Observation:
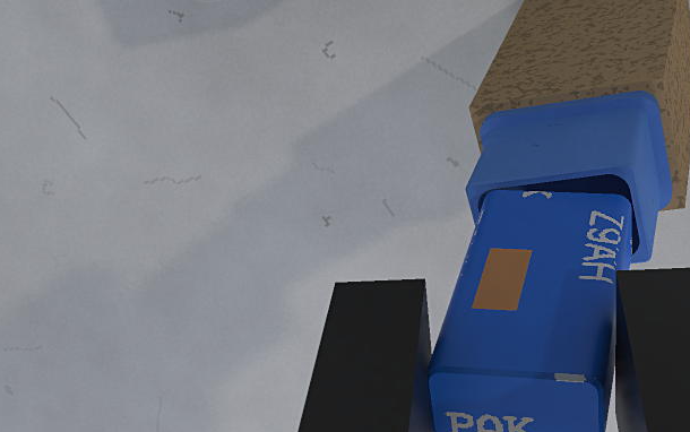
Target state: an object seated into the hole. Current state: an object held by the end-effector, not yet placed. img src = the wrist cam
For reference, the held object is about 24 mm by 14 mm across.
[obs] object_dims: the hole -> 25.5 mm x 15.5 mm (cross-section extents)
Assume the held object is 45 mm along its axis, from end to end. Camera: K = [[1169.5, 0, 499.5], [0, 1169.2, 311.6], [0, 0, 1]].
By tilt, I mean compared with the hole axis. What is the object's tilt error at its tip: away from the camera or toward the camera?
The tip is off by 5° toward the camera.
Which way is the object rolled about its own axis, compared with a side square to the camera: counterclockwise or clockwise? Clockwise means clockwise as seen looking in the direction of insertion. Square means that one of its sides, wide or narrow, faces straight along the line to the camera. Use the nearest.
Counterclockwise
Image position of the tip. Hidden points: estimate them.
[558, 226]
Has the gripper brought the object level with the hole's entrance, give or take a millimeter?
Yes
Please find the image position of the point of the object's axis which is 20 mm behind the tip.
[541, 300]
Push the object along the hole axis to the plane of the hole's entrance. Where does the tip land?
[559, 224]
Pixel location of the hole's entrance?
[558, 223]
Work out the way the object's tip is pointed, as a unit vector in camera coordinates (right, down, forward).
[0.17, -0.61, 0.77]
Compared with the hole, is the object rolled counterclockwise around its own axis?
No
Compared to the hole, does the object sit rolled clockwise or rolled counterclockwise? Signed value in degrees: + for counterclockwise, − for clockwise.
-10
